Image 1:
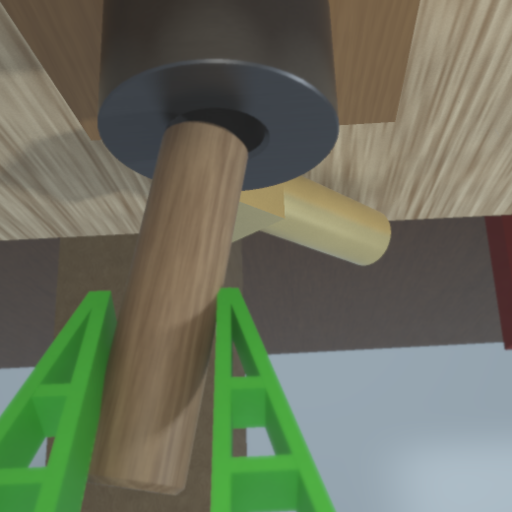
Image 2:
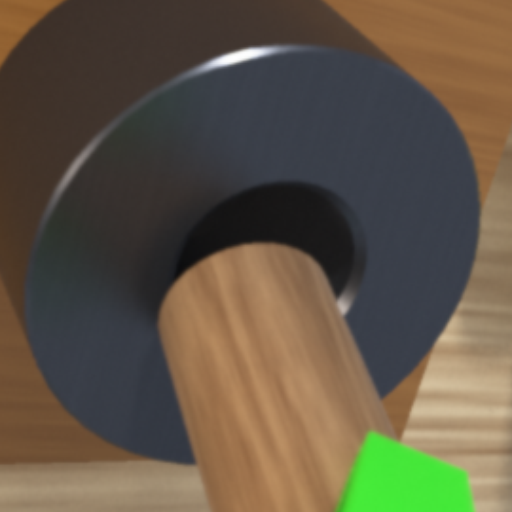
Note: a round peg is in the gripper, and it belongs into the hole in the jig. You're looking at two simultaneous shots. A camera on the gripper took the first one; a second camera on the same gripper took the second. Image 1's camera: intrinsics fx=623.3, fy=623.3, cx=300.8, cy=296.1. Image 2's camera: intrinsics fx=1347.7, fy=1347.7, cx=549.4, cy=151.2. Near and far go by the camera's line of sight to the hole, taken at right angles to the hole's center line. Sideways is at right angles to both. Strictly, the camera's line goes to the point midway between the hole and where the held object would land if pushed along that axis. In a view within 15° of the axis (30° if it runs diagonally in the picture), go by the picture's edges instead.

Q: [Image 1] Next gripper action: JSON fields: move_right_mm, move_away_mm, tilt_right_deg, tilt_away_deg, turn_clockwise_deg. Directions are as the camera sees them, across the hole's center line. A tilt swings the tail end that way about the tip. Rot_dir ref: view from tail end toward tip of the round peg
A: {"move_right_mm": 2.4, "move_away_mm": 3.8, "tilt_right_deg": 11, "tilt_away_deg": 1, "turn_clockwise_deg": 0}
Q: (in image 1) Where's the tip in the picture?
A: (206, 143)
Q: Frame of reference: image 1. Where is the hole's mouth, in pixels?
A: (217, 138)
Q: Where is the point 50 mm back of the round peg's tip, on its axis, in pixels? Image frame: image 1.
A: (158, 363)
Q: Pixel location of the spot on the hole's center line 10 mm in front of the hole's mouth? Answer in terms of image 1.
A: (218, 177)
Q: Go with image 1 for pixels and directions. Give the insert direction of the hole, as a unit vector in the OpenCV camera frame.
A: [-0.05, -0.95, 0.29]
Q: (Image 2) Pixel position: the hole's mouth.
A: (270, 275)
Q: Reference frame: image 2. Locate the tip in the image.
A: (242, 302)
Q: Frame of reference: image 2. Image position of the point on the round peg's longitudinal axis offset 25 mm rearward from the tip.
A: (303, 469)
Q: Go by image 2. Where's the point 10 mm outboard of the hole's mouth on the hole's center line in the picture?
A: (302, 319)
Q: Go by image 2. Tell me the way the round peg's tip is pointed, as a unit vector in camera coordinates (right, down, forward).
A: [-0.40, -0.57, 0.72]
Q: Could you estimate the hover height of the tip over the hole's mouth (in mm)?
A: 3.5 mm
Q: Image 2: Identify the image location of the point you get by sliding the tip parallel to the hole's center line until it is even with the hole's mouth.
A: (232, 287)
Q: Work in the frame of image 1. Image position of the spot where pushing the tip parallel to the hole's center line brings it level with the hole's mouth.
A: (206, 129)
